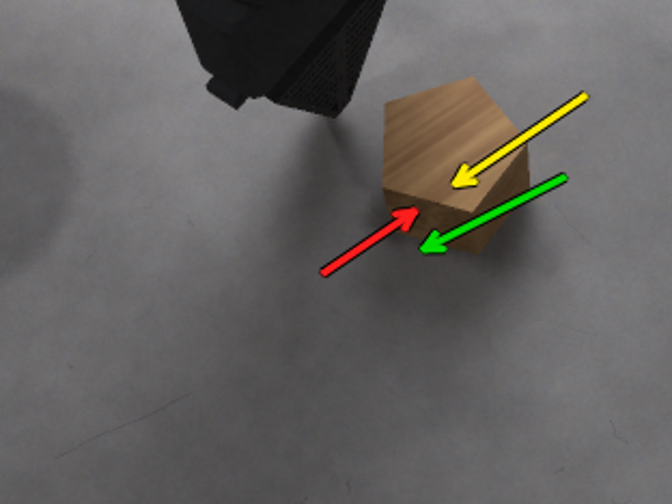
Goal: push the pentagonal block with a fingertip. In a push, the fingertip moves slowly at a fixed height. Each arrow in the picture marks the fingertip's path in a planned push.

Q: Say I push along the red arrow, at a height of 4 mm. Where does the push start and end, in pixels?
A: From (324, 272) to (414, 211)

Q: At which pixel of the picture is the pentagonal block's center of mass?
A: (451, 166)

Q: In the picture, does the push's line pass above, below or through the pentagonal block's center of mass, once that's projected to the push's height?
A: Through it

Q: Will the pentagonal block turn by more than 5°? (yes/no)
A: no
